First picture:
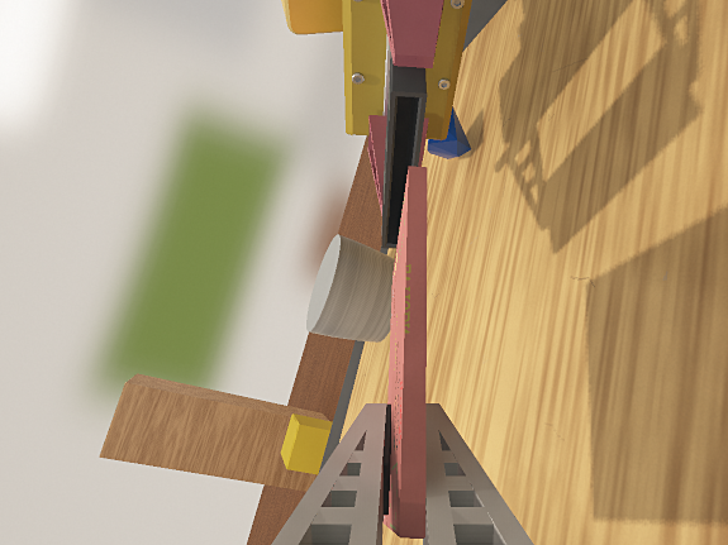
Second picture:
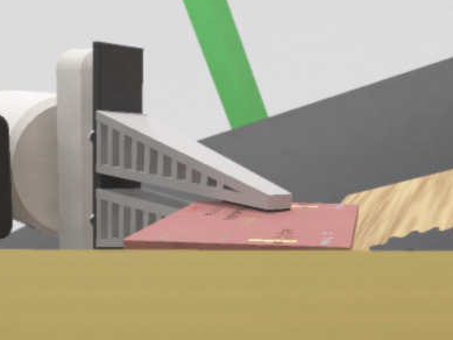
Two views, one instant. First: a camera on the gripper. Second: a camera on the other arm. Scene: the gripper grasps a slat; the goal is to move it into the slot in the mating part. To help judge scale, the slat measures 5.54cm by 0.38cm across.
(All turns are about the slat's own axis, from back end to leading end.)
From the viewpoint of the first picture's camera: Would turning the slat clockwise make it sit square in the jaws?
No
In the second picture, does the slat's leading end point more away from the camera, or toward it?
Toward
